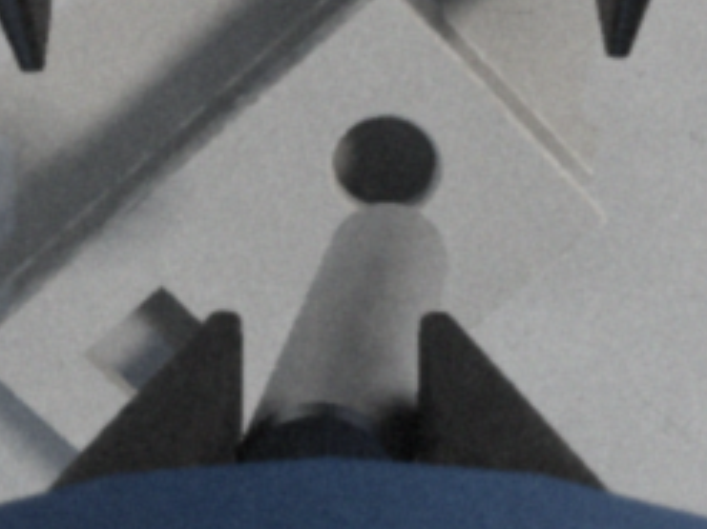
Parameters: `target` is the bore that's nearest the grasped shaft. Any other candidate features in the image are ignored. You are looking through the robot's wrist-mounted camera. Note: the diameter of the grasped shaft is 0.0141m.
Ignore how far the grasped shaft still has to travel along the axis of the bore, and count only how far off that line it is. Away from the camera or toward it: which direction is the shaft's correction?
Away from the camera.
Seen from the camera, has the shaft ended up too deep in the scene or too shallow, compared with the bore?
Too shallow
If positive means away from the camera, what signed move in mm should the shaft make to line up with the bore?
+5.1 mm
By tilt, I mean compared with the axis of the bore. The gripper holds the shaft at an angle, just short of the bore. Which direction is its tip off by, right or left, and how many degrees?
Right, 4 degrees
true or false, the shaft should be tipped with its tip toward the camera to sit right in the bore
true
